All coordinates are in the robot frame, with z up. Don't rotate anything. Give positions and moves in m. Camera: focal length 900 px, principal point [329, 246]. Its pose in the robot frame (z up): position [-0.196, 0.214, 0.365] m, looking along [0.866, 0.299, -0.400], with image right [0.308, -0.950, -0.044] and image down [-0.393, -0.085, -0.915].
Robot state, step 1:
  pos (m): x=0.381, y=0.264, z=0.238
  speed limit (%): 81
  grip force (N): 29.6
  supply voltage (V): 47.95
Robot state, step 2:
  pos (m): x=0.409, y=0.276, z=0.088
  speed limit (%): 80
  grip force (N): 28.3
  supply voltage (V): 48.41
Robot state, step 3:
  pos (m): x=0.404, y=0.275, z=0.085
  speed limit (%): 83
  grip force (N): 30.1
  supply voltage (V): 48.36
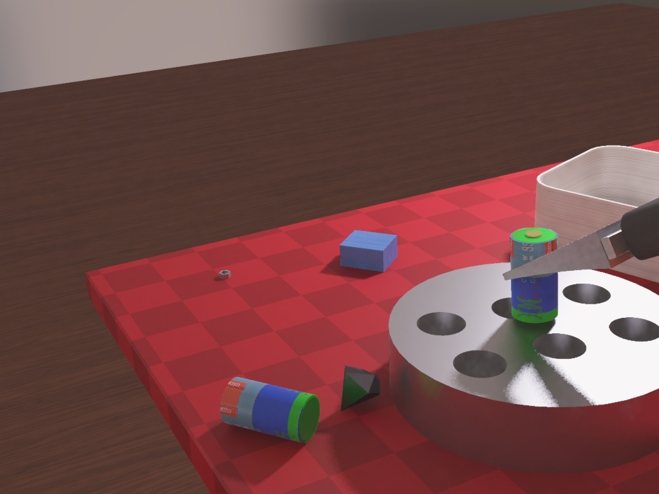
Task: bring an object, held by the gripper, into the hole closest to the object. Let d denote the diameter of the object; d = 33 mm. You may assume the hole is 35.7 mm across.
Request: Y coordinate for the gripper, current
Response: 0.275
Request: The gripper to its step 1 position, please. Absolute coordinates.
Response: x=0.381, y=0.264, z=0.238
